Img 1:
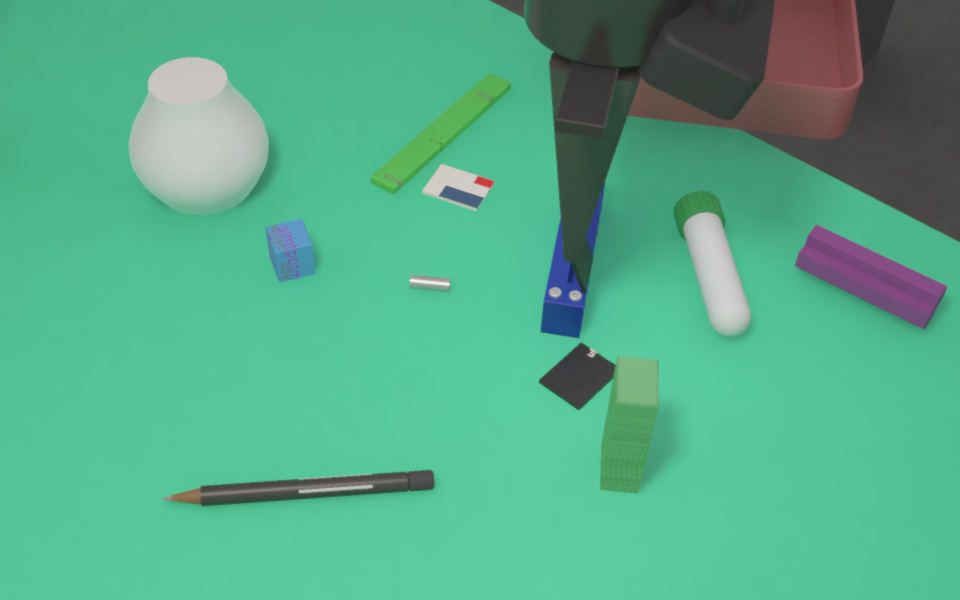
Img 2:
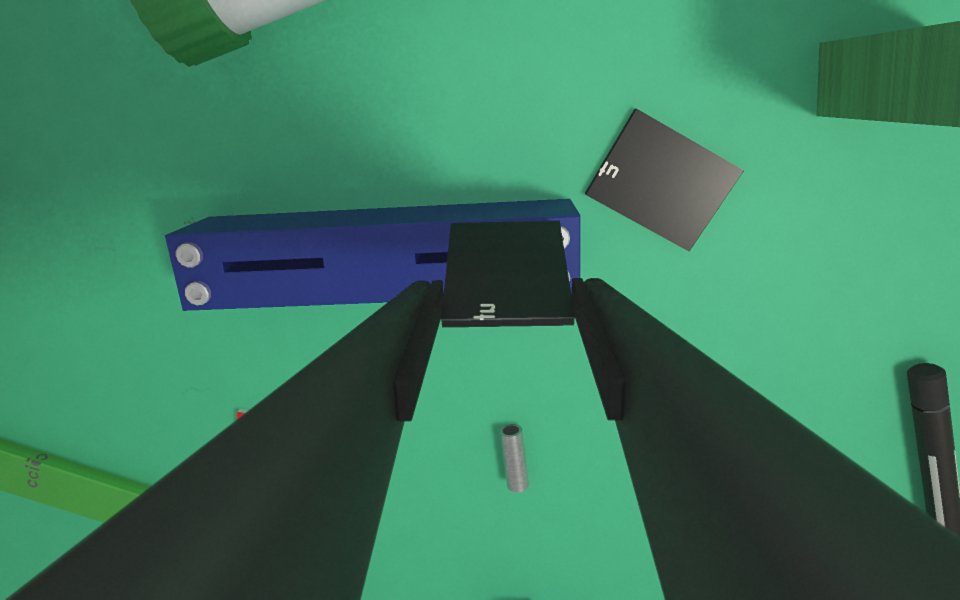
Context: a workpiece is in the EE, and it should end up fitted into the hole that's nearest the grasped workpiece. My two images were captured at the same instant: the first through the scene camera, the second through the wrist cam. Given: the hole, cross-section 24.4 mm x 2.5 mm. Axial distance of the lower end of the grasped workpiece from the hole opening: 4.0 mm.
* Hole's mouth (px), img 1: (573, 264)
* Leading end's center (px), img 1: (588, 275)
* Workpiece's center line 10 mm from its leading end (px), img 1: (582, 260)
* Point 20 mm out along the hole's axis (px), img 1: (577, 235)
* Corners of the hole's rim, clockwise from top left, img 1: (573, 247), (578, 247), (572, 283), (567, 282)
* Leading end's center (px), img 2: (505, 225)
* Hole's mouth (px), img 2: (466, 256)
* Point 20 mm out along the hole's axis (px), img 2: (460, 282)
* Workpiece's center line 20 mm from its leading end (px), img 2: (506, 281)
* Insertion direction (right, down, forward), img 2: [0.04, -0.33, 0.94]
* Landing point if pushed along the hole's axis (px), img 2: (505, 221)
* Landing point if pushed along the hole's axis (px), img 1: (587, 281)
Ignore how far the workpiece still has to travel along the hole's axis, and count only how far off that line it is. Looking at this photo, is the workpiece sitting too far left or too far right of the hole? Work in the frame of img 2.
It's sitting too far right.
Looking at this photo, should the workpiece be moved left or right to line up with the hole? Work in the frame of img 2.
It should be moved left.
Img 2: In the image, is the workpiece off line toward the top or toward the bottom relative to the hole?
Toward the top
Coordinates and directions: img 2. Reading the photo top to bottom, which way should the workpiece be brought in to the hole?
Toward the bottom
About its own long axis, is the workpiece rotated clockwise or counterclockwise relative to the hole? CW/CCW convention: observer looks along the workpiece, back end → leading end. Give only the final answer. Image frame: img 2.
Clockwise
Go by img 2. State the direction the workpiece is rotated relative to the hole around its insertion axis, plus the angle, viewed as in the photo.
clockwise, 1.7°
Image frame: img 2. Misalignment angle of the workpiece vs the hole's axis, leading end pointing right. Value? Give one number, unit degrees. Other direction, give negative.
-1.1
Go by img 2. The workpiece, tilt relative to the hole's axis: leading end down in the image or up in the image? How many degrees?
21.0° up
